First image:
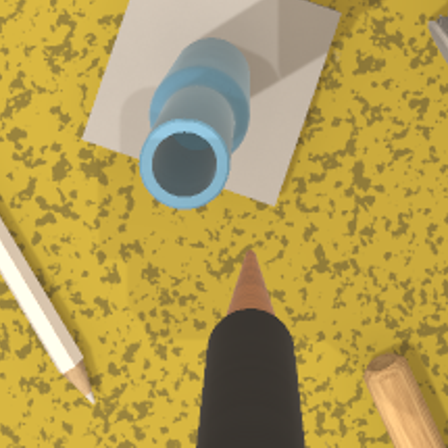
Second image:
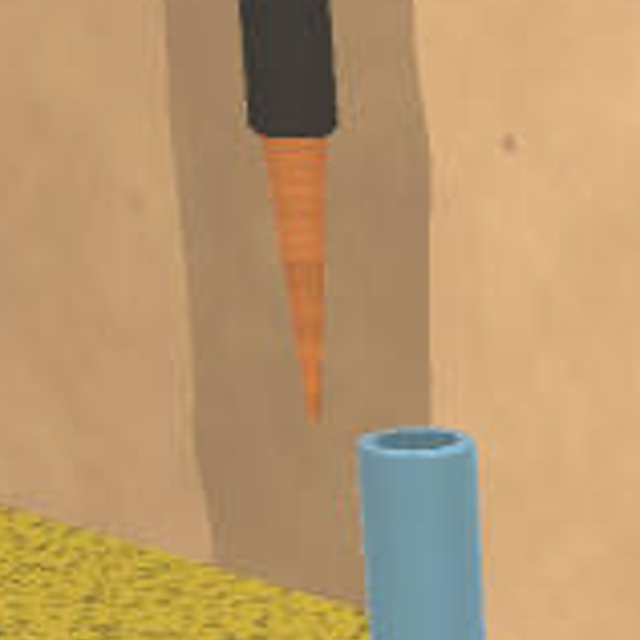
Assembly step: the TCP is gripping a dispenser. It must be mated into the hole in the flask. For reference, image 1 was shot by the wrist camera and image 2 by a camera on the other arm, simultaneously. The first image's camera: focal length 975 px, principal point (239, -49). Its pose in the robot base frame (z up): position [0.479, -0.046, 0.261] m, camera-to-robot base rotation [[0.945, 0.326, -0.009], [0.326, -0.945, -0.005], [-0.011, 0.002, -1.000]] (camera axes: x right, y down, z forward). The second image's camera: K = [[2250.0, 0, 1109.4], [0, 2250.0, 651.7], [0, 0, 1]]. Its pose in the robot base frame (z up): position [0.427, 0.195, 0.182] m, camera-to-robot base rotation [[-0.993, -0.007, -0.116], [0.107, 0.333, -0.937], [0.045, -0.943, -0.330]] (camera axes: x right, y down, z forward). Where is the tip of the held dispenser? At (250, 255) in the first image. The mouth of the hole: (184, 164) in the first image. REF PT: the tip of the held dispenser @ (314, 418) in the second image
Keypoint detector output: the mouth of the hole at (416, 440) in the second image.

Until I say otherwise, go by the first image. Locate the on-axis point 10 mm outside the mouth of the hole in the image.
(179, 179)
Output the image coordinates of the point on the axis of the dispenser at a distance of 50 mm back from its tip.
(250, 409)
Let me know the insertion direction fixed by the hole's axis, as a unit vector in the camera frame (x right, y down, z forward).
[0.01, 0.00, 1.00]
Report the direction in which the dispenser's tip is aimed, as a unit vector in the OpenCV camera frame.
[0.01, 0.00, 1.00]
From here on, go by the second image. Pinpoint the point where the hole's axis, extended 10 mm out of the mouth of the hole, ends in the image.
(411, 359)
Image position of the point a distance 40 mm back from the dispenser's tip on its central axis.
(291, 91)
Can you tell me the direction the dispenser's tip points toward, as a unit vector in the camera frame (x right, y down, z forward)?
[-0.05, 0.94, 0.33]
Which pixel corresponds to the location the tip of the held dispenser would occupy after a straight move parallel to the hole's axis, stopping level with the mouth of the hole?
(314, 419)
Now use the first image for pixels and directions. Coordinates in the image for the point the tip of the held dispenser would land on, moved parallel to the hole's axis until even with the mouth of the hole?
(250, 255)
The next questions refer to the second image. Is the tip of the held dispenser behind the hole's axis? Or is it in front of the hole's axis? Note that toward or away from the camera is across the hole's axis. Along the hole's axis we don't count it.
behind
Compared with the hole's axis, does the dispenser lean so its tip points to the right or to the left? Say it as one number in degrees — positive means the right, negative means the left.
0
